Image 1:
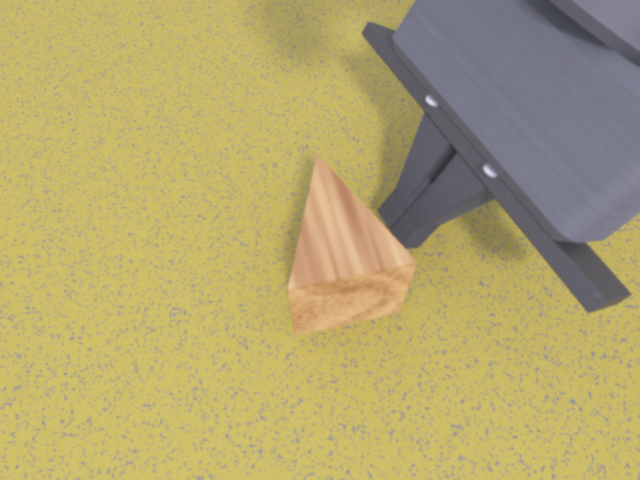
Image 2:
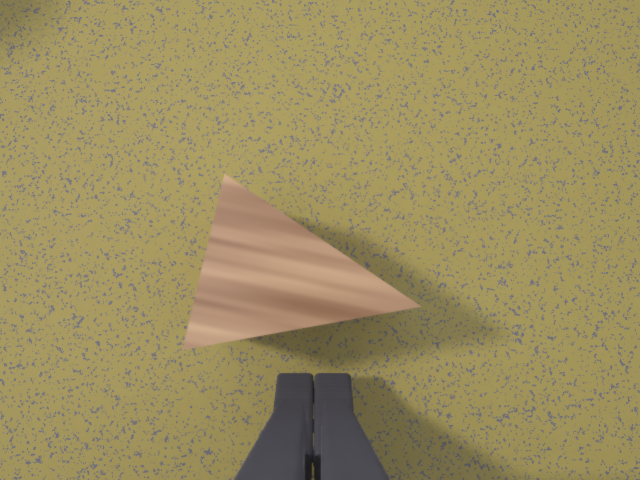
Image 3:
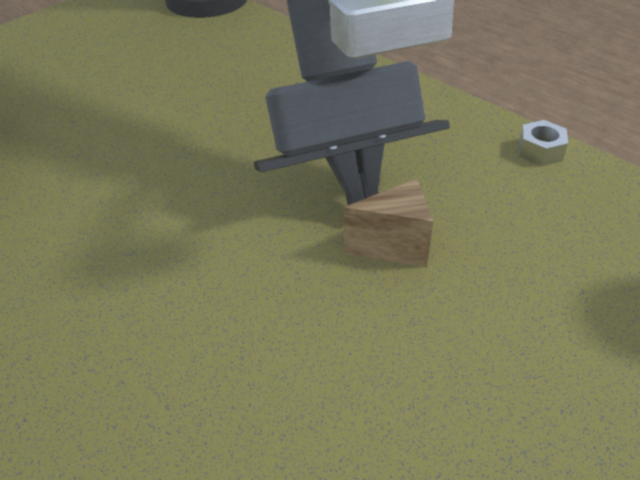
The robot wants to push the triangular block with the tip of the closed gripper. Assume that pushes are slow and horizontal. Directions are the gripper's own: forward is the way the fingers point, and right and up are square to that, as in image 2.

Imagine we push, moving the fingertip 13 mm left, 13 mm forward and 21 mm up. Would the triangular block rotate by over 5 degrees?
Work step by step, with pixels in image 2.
The push goes from (314, 386) to (270, 299).
In image 2, it goes mostly up.
The center of mass is at (283, 277).
The push's line passes left of the center of mass.
Pushing up, left of the center of mass, turns it clockwise.
Answer: Yes

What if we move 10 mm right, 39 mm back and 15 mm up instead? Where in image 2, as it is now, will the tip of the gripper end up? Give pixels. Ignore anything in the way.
(363, 472)

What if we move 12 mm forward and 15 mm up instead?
(314, 317)

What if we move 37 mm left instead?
(184, 386)

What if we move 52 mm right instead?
(492, 386)

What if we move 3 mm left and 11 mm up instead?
(303, 354)
